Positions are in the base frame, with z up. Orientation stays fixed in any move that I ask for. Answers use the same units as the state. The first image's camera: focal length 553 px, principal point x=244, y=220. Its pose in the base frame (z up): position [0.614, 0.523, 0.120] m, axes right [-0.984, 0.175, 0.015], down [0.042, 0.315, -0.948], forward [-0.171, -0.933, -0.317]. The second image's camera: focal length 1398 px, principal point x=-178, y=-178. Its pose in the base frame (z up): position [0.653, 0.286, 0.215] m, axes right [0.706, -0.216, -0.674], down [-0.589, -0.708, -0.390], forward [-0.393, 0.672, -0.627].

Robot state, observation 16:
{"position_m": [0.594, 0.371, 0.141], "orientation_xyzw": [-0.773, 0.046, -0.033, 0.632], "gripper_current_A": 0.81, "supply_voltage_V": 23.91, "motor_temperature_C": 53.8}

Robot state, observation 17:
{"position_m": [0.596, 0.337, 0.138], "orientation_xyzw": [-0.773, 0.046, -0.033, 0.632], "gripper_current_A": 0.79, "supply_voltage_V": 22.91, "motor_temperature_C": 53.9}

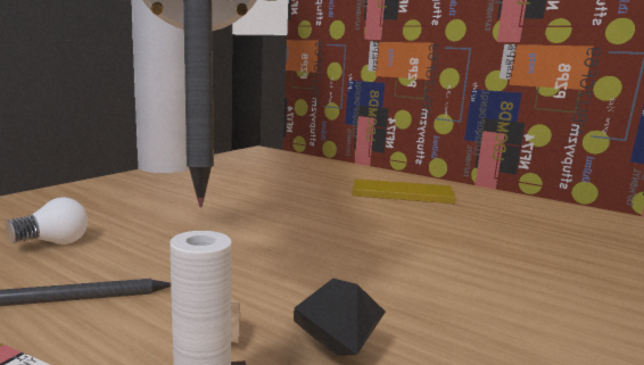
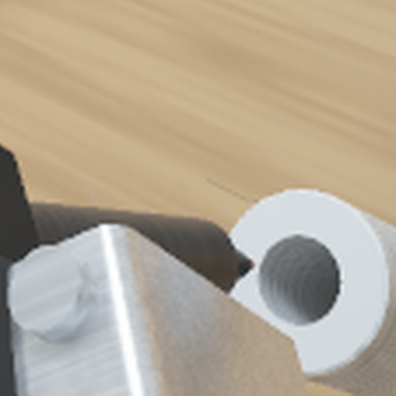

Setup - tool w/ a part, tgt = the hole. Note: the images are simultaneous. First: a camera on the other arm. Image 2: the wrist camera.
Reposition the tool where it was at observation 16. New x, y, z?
[0.594, 0.371, 0.141]
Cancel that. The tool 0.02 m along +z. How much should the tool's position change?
[0.000, 0.000, 0.020]
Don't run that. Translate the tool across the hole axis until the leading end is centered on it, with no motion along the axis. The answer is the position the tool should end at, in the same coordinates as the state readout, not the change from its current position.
[0.596, 0.337, 0.138]
